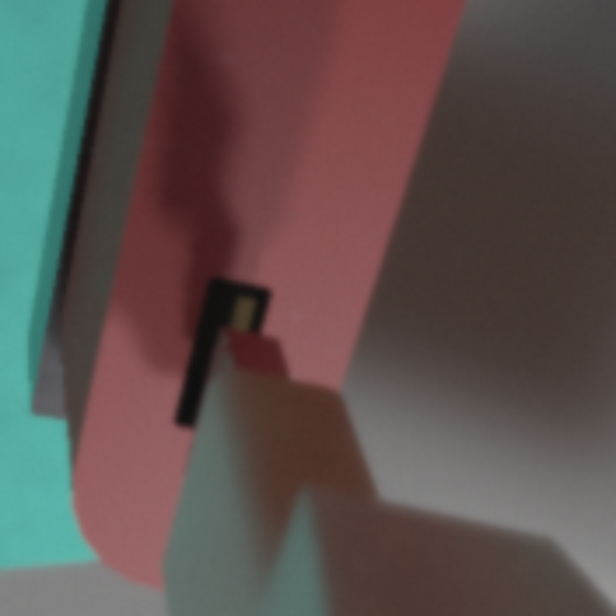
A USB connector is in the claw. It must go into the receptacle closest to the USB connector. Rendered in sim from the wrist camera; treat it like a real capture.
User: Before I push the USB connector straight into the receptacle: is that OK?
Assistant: Yes. It's lined up and straight, so push it straight in.

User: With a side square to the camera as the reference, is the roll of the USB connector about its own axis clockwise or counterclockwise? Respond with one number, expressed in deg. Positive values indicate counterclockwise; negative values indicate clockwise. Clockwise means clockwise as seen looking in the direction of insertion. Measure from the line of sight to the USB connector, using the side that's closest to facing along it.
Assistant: -27
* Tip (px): [230, 406]
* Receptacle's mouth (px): [221, 359]
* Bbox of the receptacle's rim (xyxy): [171, 274, 274, 437]
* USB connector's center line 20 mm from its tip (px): [264, 548]
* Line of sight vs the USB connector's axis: 27°
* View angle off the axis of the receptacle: 26°
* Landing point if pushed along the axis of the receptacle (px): [219, 361]
